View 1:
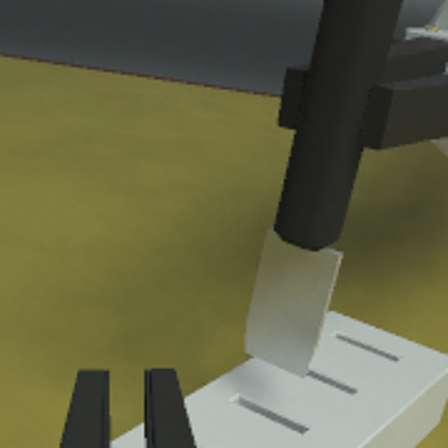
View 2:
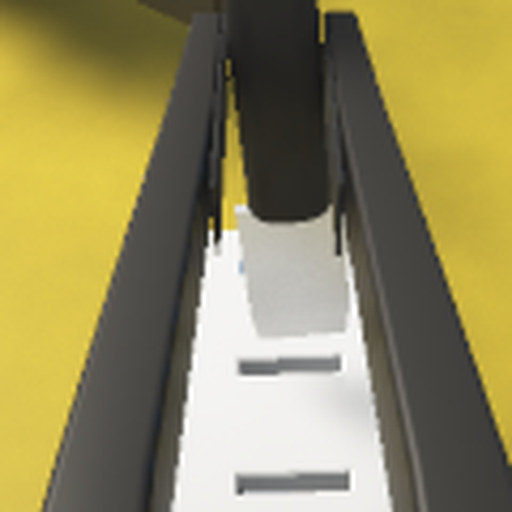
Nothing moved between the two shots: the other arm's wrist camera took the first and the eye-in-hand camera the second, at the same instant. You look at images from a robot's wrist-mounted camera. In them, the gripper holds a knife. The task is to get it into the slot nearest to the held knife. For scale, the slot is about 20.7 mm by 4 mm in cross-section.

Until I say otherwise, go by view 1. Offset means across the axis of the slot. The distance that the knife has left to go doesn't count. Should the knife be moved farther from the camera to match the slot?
No
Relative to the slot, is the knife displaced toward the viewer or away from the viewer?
Away from the viewer
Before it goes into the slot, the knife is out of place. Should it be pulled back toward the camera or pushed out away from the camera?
Pulled back
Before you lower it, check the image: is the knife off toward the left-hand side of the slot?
Yes
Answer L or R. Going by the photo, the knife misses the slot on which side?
L
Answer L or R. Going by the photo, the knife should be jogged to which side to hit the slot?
R
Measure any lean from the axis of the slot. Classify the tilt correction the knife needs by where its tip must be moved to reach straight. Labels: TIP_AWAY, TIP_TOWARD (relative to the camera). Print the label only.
TIP_TOWARD
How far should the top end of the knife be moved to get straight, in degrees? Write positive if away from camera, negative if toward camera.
+2°
